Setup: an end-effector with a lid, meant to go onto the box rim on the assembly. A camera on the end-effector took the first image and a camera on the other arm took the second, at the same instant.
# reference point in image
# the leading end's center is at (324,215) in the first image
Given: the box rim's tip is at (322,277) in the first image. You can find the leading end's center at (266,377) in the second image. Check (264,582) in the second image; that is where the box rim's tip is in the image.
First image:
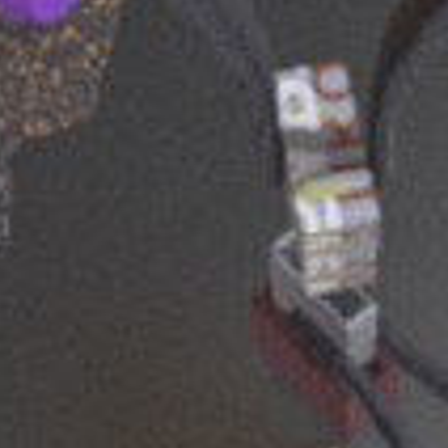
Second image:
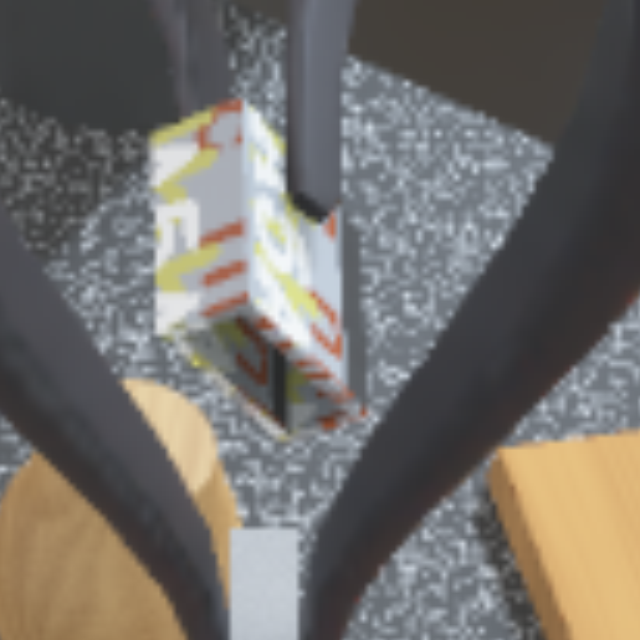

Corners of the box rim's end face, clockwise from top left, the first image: (269,248), (296,226), (377,308), (350,331)
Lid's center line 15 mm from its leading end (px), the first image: (324,171)
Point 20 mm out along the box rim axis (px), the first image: (322,224)
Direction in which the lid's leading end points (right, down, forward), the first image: [0.01, 0.32, 0.95]
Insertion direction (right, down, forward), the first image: [0.01, 0.37, 0.93]
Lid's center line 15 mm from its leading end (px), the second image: (262,249)
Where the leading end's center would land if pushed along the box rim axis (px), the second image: (266,581)
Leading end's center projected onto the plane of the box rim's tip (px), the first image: (325,277)

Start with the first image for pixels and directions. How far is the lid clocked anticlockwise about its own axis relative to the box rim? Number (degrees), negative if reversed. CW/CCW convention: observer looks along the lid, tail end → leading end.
-31

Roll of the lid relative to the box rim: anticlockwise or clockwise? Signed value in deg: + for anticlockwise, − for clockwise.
-31

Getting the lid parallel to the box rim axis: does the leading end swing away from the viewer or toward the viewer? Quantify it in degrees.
3° toward

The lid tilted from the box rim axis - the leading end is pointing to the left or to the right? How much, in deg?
0°

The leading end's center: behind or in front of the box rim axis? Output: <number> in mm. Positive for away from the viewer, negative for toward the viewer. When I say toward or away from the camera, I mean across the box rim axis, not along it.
0.0

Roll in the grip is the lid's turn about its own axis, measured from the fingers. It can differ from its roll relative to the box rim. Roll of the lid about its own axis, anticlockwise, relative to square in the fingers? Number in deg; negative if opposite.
+11
